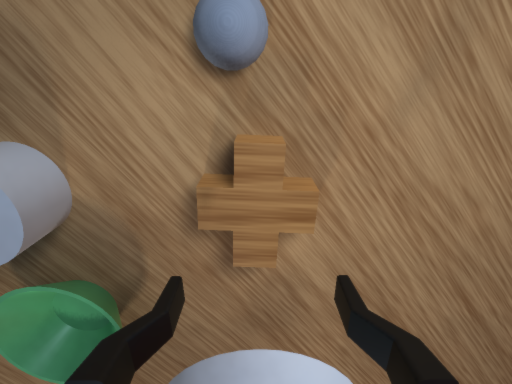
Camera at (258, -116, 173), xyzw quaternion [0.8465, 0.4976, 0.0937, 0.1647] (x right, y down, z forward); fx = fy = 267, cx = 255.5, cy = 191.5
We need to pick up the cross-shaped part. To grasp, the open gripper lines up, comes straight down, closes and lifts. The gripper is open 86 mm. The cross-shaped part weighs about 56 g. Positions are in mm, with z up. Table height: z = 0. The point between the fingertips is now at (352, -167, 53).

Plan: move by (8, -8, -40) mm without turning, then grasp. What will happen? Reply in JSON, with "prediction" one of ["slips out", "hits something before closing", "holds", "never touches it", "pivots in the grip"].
{"prediction": "holds"}

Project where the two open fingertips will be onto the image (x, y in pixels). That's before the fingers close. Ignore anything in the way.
(194, 261) and (314, 261)

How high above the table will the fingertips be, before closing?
13 mm

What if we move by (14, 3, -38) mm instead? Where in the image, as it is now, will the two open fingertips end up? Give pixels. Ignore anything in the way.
(212, 263) and (332, 262)

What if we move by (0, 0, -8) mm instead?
(187, 279) and (331, 278)

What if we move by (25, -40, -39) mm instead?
(172, 296) and (285, 295)

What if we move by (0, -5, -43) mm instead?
(193, 249) and (312, 248)
